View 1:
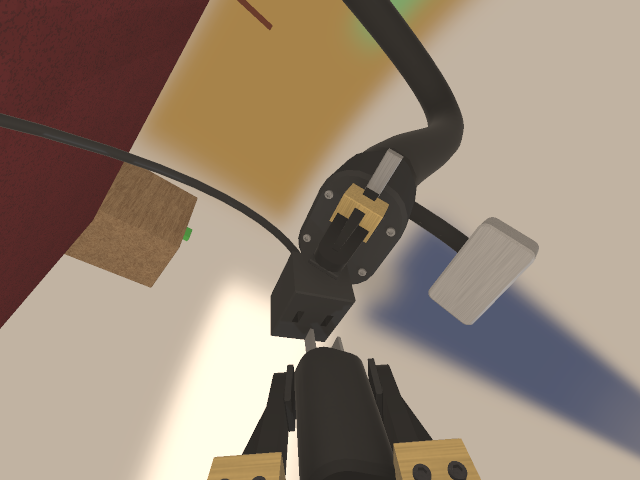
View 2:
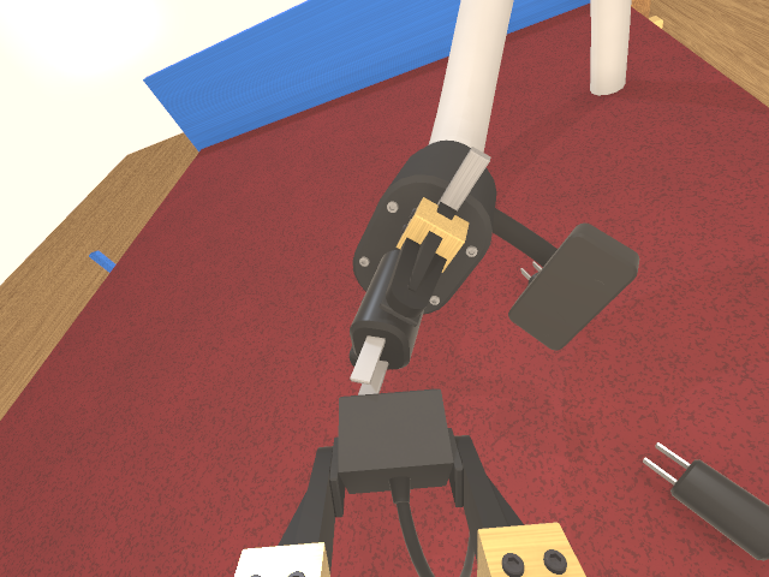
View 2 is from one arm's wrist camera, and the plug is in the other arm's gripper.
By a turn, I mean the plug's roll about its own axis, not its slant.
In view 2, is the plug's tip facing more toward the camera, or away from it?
toward

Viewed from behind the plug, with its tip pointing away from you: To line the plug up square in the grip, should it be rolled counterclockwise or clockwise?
counterclockwise

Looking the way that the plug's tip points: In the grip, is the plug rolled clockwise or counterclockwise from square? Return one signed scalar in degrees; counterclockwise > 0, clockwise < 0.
-28
